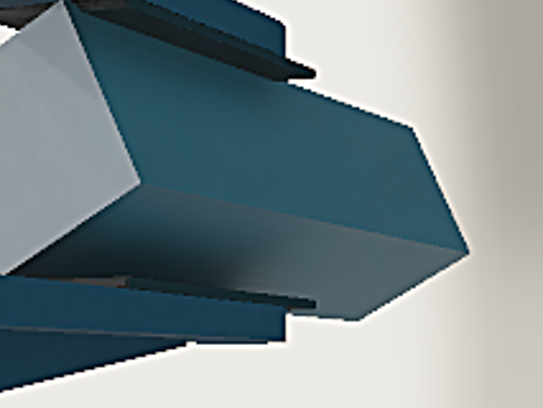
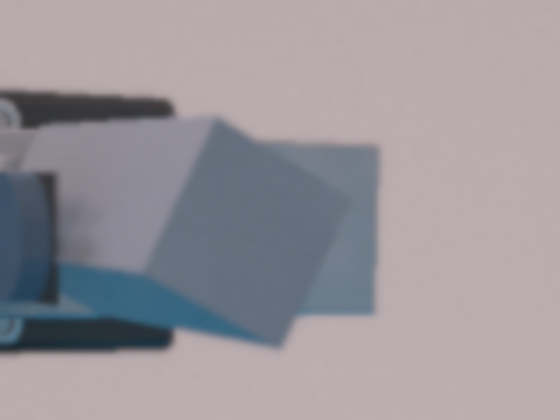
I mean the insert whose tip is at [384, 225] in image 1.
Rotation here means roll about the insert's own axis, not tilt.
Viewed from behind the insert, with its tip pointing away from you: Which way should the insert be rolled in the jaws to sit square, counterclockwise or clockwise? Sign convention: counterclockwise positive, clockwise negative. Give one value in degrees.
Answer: -27

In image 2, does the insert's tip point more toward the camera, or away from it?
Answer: toward

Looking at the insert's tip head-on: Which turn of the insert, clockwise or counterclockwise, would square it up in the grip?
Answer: counterclockwise

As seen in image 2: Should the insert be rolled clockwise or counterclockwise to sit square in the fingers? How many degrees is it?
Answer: 27 deg counterclockwise
